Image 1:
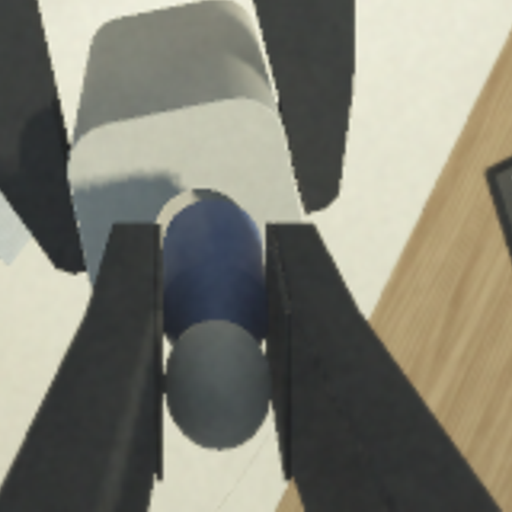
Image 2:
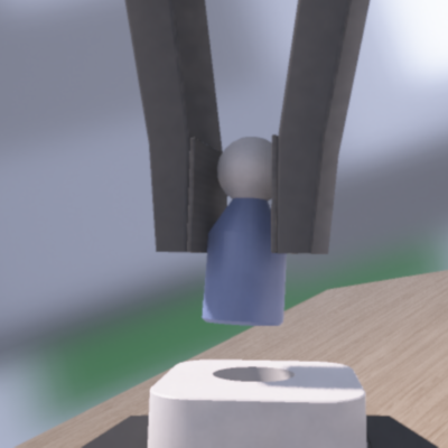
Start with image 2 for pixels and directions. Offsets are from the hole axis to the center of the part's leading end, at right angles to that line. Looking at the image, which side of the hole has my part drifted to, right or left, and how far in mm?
Left, 1.8 mm

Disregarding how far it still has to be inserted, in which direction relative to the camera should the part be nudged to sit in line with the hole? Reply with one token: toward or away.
away

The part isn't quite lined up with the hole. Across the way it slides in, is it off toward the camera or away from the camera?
toward

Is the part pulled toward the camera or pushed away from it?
pulled

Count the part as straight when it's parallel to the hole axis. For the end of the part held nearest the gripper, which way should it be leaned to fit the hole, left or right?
left

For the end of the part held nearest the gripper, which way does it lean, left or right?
right

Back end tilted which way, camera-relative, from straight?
Away from the camera.

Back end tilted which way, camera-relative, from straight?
Away from the camera.

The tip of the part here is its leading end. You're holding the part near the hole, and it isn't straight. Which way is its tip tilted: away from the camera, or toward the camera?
toward
